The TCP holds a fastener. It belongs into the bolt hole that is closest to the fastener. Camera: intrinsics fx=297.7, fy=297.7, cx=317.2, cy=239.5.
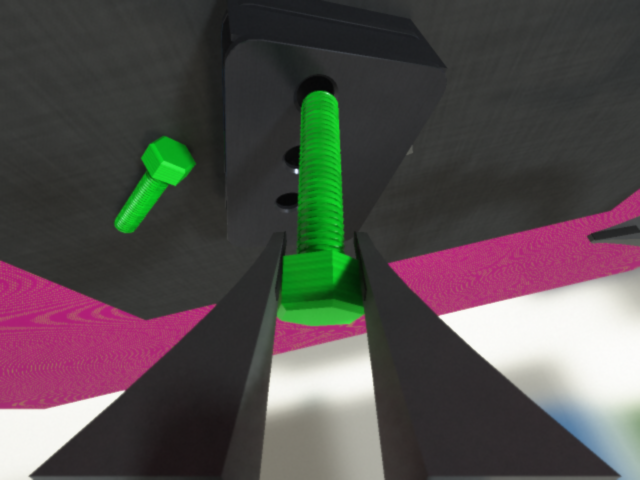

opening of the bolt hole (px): (316,97)
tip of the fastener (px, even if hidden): (319,106)
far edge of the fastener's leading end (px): (324,119)
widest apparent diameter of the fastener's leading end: 34 px
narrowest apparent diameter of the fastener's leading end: 29 px
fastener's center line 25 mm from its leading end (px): (319,140)
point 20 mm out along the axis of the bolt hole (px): (323,120)
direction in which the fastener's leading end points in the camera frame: [0.00, -0.89, 0.46]
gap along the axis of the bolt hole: 8 mm
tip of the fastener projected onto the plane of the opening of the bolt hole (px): (316,96)

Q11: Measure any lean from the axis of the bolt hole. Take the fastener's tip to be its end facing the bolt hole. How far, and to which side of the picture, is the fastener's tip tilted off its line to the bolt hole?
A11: 12.1° to the right

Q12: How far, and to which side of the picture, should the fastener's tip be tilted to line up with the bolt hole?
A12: 12.1° to the left
